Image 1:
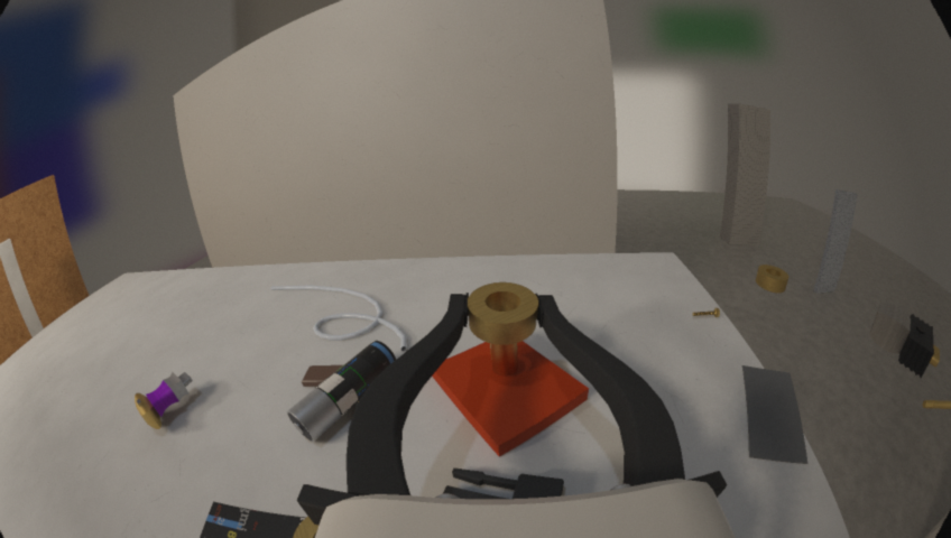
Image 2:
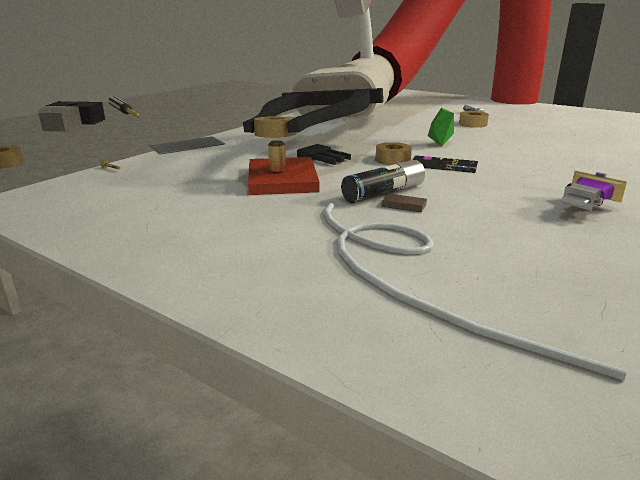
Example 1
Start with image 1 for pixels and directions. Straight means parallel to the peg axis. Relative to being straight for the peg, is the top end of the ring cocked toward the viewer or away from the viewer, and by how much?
Toward the viewer, 6°
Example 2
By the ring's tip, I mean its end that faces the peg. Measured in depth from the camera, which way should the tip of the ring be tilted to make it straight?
Toward the camera
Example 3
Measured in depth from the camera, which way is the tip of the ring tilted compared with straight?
Away from the camera
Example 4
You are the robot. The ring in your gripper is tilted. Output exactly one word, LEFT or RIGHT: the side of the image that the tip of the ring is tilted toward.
LEFT
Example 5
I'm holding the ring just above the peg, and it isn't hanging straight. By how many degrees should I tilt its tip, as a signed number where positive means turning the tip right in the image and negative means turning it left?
4°
